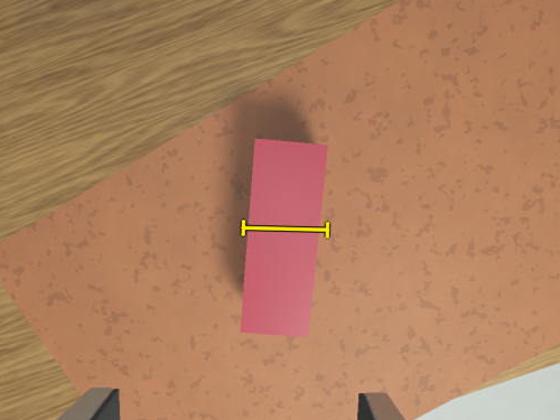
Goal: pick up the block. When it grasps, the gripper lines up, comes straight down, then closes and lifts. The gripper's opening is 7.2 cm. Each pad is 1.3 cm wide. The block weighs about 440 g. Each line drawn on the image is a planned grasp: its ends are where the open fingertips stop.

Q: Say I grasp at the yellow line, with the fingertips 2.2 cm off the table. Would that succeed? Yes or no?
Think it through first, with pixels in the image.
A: Open fingertips: (243, 227) and (327, 229)
Way in: clear.
The fingers overlap it by 4.0 cm from their tips.
Width at the pads: 5.3 cm
Once gripped, the pads press on it head-on.
Weight: about 440 g
Center of mass: (282, 235), 0.4 cm horizontally from the middle of where it's gripped
The pads can hold that.
Answer: Yes
